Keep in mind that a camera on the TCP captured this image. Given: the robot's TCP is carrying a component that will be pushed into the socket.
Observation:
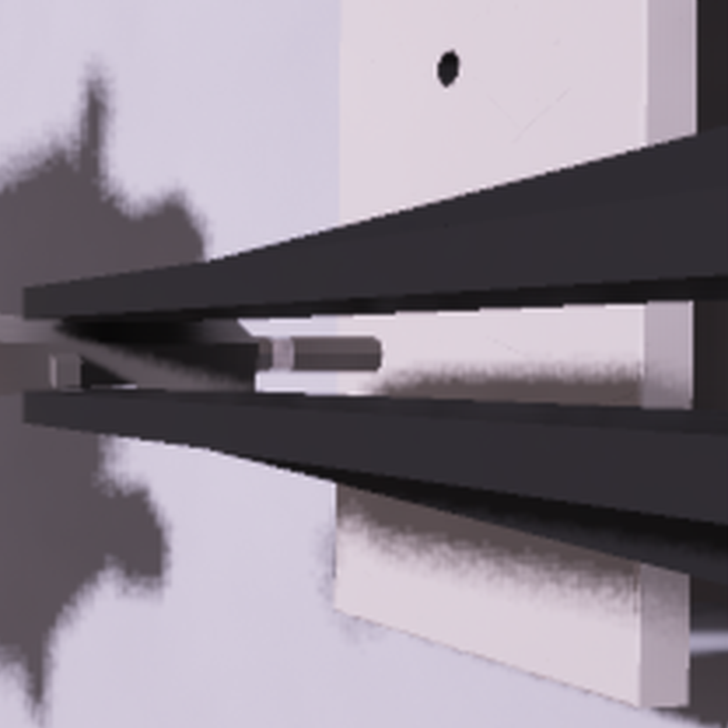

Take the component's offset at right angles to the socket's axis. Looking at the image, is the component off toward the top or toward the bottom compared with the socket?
It's off toward the bottom of the image.
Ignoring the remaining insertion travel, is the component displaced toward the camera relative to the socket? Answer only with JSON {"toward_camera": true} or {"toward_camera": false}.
{"toward_camera": true}
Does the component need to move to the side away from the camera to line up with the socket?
Yes
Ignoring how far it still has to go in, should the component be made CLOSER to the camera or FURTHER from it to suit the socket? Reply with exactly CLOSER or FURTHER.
FURTHER
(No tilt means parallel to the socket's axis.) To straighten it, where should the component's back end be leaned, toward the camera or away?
It should be leaned toward the camera.
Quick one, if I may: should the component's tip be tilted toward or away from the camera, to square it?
Away
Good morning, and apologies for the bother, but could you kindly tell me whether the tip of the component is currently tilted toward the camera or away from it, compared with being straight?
Toward
